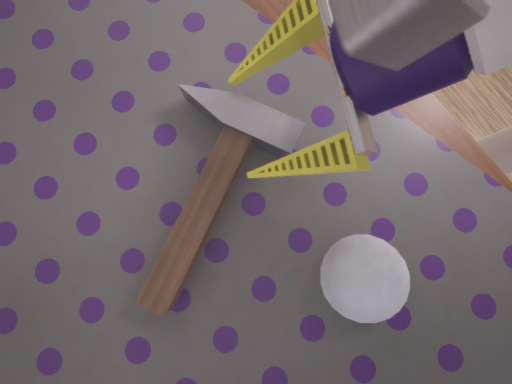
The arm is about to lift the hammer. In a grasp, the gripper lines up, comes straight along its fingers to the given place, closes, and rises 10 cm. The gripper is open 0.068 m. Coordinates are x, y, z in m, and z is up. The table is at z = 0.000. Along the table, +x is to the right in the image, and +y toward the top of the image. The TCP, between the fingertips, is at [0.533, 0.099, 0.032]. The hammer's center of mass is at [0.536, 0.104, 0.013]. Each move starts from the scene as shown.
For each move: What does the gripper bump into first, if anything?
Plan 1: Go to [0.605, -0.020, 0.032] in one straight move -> Nothing
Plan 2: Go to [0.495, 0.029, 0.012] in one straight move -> The hammer
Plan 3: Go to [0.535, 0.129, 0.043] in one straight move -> Nothing
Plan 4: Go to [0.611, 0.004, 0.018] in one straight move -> The hammer
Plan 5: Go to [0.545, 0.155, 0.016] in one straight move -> The hammer
